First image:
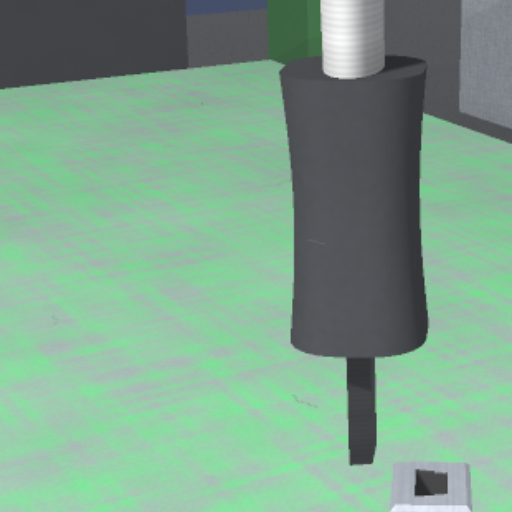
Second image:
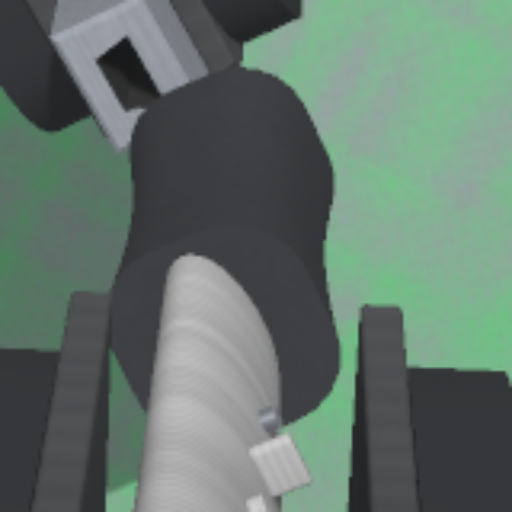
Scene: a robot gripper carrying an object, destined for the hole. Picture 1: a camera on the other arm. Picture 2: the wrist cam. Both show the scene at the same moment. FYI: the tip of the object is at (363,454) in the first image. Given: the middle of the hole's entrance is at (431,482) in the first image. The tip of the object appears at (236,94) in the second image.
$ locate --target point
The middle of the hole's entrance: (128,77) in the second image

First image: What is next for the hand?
Twist the object 3 degrees counterclockwise, as seen from its rear end. Shift the object 5.3 mm right and 3.8 mm closer to the camera. Then guide it straight in.
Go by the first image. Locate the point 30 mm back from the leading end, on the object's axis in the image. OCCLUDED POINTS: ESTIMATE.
(354,78)
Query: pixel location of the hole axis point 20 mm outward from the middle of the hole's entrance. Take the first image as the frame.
(434,230)
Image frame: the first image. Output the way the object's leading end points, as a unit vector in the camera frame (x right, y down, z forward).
[0.01, 0.95, 0.31]
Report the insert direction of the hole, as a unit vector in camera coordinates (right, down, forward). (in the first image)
[-0.01, 0.96, 0.28]
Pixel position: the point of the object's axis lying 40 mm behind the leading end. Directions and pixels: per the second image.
(217,434)
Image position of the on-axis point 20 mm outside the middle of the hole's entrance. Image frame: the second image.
(104,234)
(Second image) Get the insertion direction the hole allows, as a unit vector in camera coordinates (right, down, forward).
[0.00, -0.31, 0.95]
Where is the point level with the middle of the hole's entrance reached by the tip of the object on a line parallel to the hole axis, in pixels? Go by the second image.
(236,90)
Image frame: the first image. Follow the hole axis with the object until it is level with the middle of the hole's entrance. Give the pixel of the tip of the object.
(363,462)
